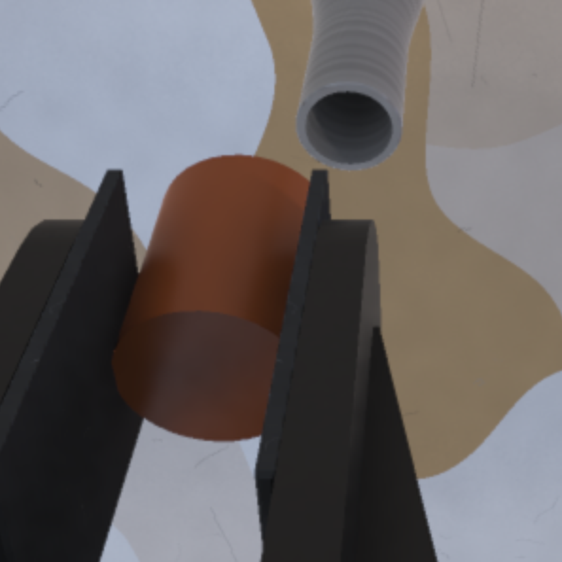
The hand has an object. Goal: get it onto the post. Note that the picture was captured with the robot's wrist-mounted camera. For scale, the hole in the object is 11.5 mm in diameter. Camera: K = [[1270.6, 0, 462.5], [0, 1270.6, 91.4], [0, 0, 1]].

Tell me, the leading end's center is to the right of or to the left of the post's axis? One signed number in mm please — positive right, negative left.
-7.9
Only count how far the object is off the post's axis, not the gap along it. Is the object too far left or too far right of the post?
left
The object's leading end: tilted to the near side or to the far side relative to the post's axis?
near side
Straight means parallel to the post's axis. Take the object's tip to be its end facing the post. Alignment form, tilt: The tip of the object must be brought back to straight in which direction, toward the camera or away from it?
The tip must be brought back 5° away from the camera.
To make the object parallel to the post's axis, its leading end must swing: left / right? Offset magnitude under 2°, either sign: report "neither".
neither
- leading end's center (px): [247, 218]
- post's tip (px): [348, 128]
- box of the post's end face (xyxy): [295, 82, 402, 171]
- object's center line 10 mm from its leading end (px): [228, 297]
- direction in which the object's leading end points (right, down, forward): [0.02, -0.59, 0.81]
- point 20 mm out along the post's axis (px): [331, 251]
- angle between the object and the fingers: 7°
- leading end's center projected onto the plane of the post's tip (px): [271, 116]
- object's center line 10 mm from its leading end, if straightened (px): [230, 290]
